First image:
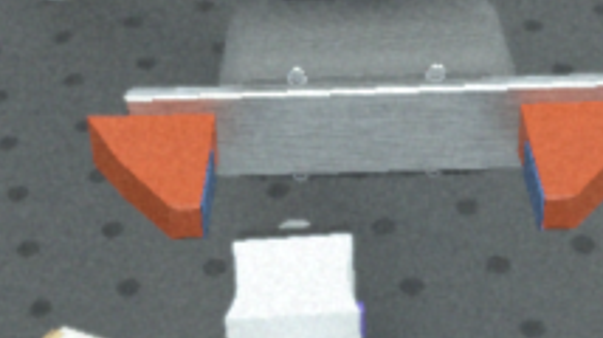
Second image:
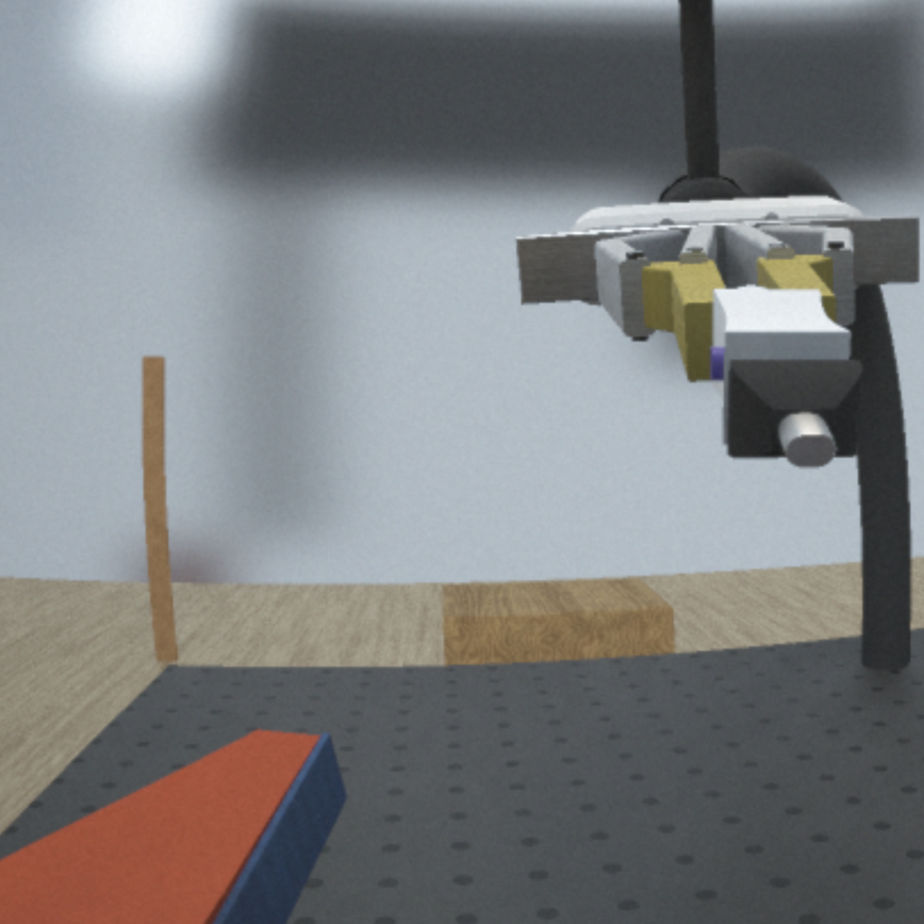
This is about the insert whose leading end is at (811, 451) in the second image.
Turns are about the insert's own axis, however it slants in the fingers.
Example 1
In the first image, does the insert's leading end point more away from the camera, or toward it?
away
